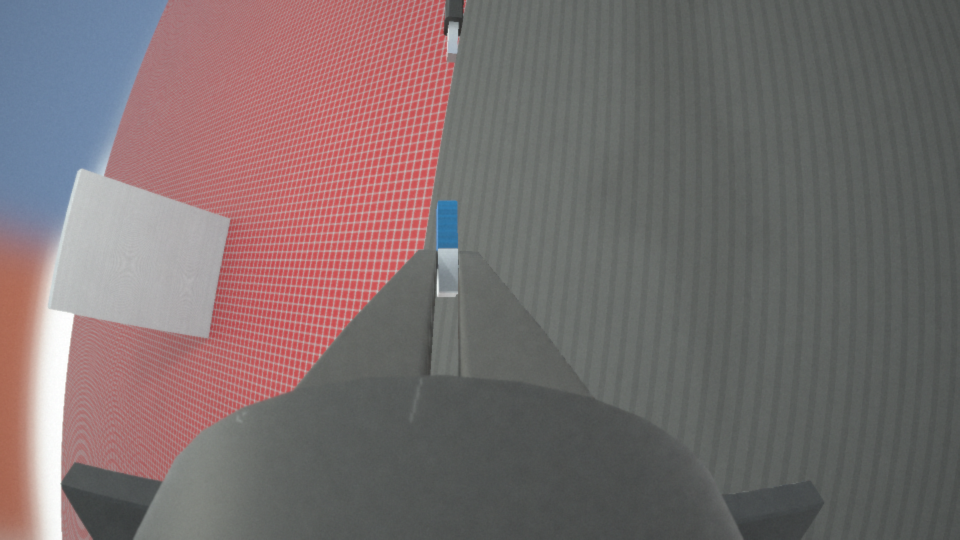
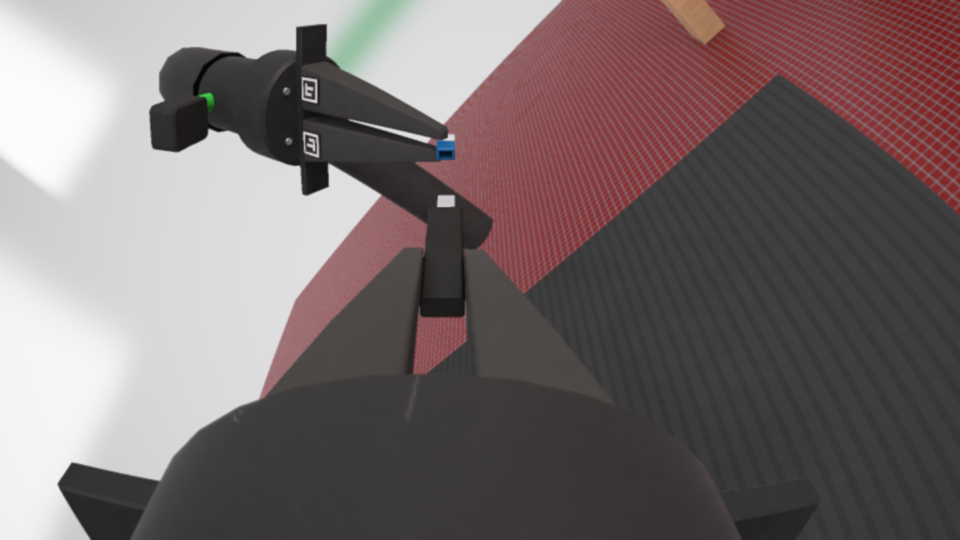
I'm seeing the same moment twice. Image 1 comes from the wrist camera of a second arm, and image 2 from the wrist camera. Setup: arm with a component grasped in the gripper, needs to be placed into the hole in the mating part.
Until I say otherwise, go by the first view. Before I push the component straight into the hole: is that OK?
No. Tilt the component's rear end 2.1° left, pivoting on its leading end. Move the component 2 mm left. Then guide it straight in.
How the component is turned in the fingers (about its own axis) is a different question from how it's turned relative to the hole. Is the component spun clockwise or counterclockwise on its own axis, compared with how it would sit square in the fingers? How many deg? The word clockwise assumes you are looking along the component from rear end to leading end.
2.6° counterclockwise
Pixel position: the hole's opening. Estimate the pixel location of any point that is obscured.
(446, 204)
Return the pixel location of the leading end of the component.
(451, 57)
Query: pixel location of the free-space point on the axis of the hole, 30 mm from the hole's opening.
(446, 124)
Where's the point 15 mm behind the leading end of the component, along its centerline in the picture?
(453, 26)
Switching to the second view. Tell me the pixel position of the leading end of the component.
(446, 199)
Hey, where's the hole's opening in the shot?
(445, 154)
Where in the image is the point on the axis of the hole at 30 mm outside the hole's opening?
(445, 172)
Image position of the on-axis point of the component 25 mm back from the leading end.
(445, 226)
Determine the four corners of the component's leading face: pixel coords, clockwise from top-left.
(438, 195), (454, 195), (454, 203), (438, 203)
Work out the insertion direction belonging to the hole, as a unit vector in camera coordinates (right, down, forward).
[-0.06, -0.49, 0.87]
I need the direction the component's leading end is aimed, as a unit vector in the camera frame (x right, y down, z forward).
[-0.04, -0.52, 0.86]
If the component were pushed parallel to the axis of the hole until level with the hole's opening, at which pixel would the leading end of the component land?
(446, 157)
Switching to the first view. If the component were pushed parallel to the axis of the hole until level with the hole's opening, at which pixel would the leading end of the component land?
(452, 205)
